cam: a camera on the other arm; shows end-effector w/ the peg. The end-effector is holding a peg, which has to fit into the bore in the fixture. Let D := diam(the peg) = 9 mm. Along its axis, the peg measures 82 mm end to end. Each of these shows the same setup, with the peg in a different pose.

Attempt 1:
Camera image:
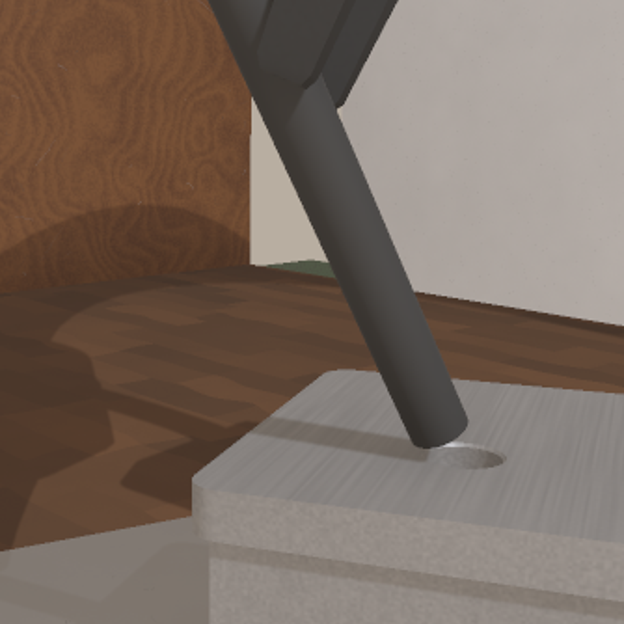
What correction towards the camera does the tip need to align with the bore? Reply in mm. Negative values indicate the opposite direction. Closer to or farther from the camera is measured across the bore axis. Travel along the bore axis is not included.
-2.6

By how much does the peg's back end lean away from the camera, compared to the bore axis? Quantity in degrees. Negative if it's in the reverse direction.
-19

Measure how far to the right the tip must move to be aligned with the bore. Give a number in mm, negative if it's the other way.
3.8

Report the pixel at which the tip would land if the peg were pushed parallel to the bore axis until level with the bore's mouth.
[437, 458]

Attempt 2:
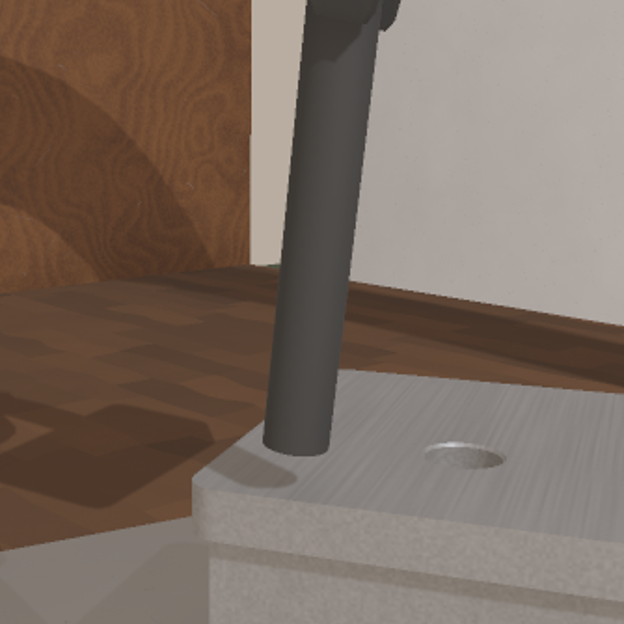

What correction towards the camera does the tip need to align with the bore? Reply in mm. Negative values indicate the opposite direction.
-19.4

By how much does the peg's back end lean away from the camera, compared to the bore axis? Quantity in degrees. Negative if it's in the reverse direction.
-2

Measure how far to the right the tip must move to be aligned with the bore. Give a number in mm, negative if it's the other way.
23.9

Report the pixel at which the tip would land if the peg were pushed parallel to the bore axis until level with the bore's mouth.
[294, 491]

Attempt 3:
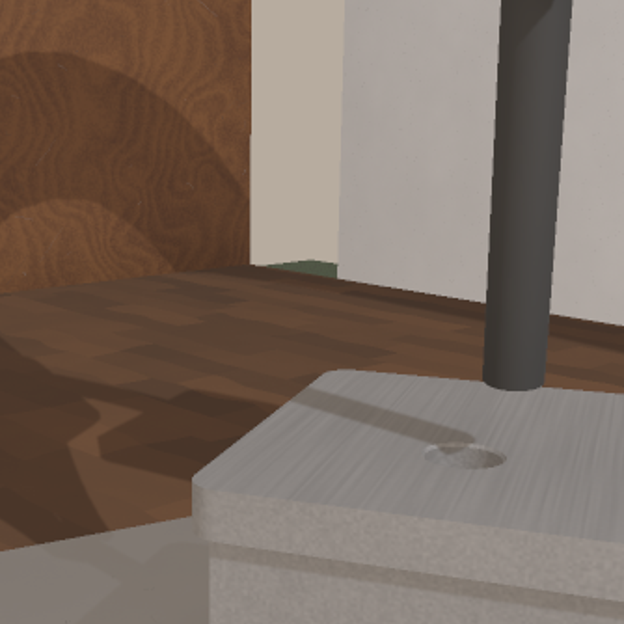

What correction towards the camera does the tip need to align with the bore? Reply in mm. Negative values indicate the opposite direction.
-0.2

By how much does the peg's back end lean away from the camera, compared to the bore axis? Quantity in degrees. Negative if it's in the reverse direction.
-8

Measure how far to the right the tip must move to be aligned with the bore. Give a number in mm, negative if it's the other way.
-6.6

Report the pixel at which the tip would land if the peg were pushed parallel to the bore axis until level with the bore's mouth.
[507, 458]

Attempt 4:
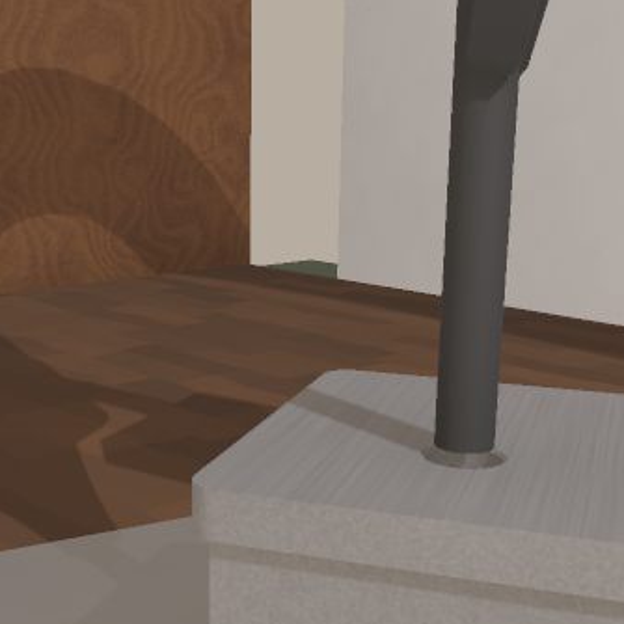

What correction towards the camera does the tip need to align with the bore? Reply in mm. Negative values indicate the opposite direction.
0.0

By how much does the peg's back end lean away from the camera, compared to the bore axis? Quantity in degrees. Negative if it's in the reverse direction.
0

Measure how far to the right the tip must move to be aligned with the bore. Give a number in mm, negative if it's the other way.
0.0

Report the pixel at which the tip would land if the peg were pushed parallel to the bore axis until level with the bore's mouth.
[463, 455]

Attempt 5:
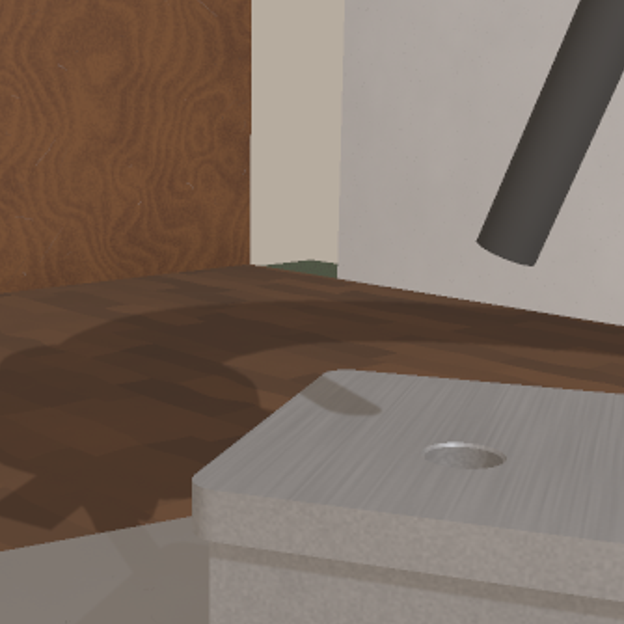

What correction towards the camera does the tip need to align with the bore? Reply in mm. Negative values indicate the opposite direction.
-0.3

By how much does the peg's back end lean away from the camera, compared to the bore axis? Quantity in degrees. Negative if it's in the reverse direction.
-5

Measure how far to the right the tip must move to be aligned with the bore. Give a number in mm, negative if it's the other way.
-4.2

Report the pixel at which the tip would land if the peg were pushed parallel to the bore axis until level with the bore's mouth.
[491, 457]

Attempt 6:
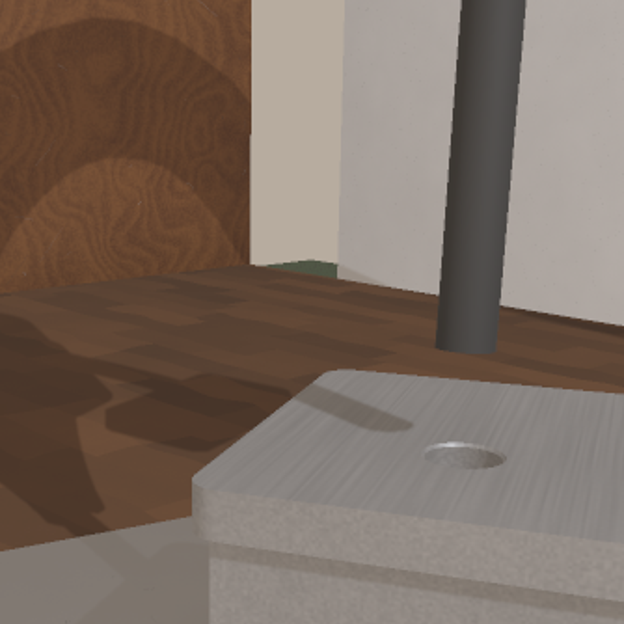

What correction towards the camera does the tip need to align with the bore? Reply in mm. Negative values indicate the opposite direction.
1.9

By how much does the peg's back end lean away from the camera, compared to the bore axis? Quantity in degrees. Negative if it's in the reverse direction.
4

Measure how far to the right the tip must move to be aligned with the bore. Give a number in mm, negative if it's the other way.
0.6

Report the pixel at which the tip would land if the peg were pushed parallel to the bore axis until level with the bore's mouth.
[459, 451]

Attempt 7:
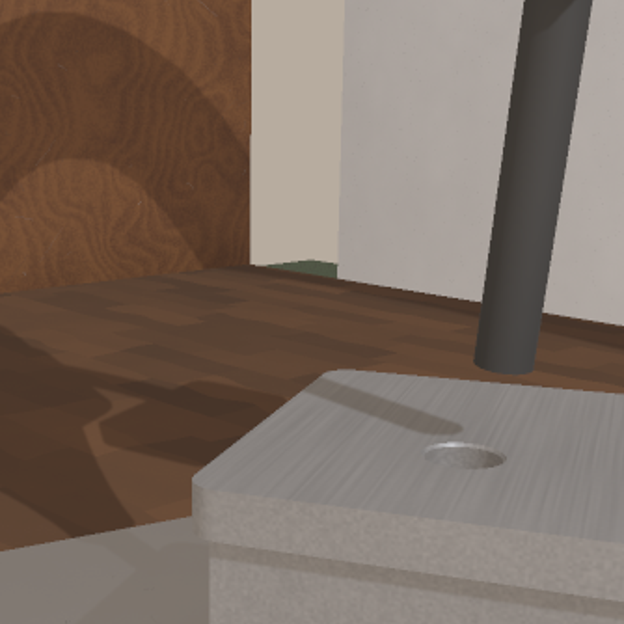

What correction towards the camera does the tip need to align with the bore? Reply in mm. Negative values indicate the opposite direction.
4.6

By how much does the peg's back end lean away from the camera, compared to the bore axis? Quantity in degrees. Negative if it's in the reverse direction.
-4

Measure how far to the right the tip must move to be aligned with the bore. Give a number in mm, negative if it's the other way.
-5.1

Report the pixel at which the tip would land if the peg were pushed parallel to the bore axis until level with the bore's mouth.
[497, 448]

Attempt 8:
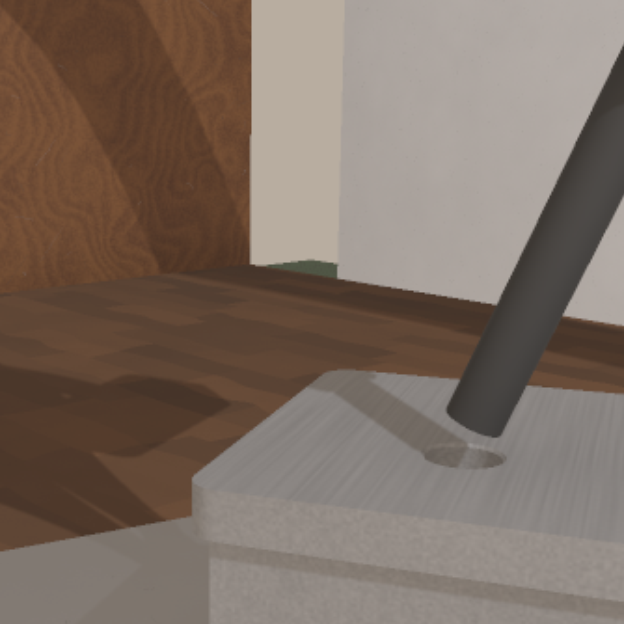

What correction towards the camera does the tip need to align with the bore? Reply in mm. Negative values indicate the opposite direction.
-1.0

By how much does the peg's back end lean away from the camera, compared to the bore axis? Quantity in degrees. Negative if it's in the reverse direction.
-2

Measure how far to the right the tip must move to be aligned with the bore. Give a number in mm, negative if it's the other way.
-1.2

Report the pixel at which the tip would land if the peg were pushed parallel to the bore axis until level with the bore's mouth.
[471, 457]
